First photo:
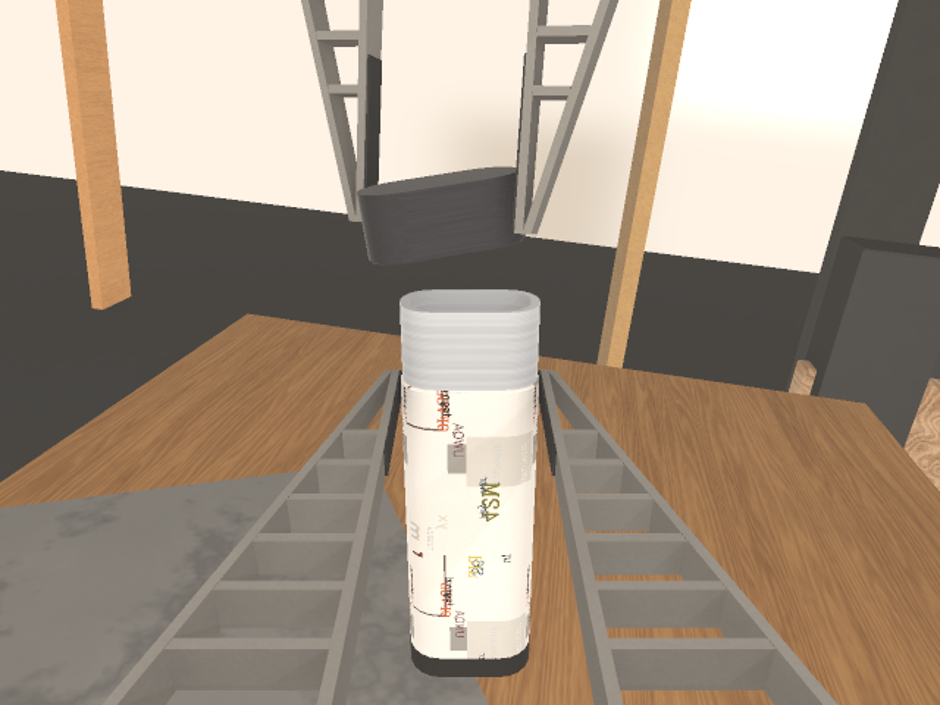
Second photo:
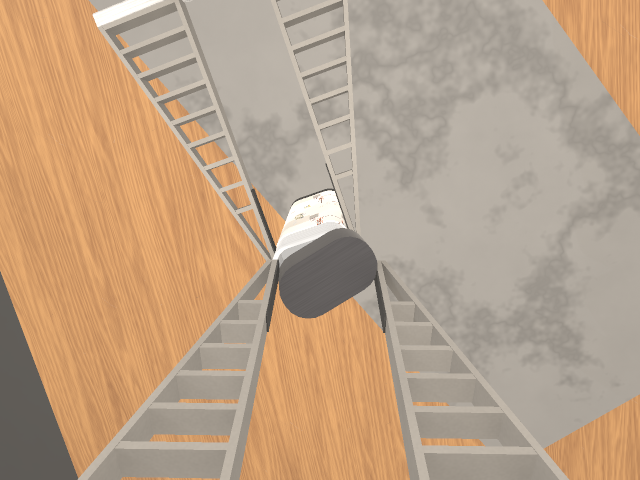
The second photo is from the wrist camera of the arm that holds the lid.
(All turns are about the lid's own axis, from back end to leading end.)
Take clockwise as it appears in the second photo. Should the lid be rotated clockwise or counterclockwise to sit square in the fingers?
Clockwise
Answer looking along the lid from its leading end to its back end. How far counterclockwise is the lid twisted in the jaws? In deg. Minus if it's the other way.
-31
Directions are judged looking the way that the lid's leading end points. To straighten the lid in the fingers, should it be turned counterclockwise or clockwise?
Clockwise
